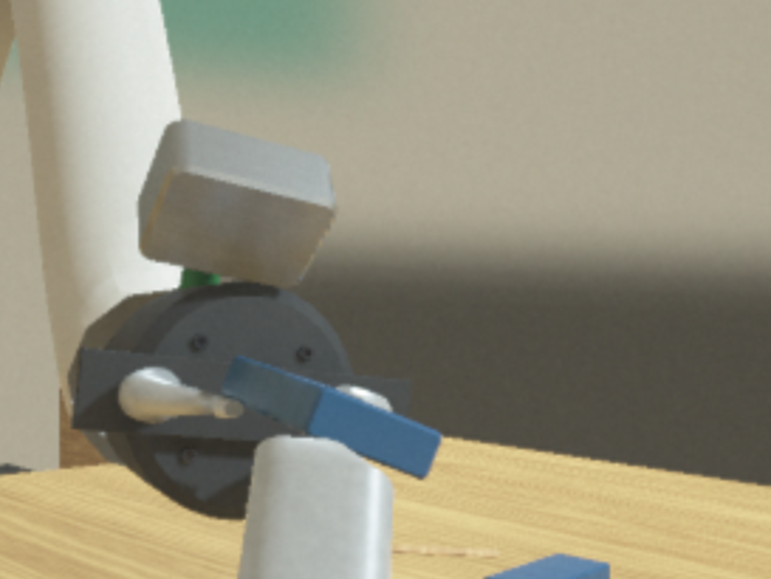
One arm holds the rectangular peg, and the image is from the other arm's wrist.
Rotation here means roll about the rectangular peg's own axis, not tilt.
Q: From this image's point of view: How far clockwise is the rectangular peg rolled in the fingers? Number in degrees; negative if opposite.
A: 16.0
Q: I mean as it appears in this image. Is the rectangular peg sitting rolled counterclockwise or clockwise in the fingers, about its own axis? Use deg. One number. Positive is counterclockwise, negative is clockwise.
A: -16.0
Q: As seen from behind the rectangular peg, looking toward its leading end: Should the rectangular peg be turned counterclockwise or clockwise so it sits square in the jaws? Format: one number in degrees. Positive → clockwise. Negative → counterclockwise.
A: 16.0
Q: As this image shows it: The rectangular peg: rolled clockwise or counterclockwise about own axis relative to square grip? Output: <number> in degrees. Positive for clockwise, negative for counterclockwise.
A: 16.0
